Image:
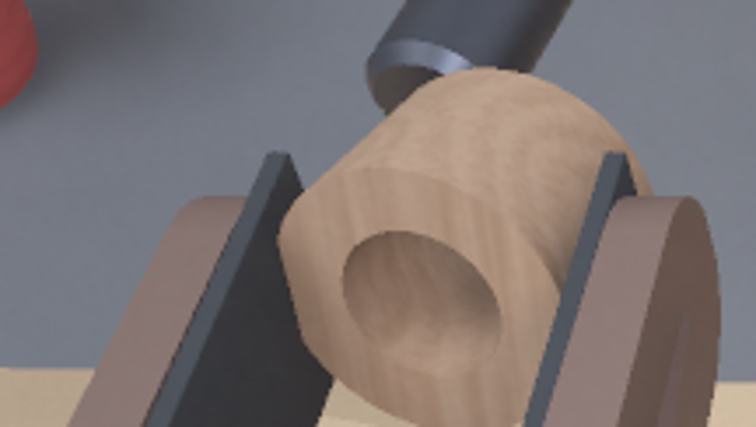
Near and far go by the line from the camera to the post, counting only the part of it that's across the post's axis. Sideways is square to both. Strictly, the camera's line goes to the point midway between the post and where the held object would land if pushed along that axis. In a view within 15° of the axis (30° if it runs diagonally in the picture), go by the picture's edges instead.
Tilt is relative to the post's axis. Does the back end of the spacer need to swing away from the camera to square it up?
Yes

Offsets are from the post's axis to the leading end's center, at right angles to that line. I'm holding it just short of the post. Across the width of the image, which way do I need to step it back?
To the left.

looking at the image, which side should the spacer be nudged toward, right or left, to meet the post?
left

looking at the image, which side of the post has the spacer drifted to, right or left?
right

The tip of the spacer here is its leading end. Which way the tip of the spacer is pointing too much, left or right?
It points too much to the right.

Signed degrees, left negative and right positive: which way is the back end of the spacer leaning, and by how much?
-9°
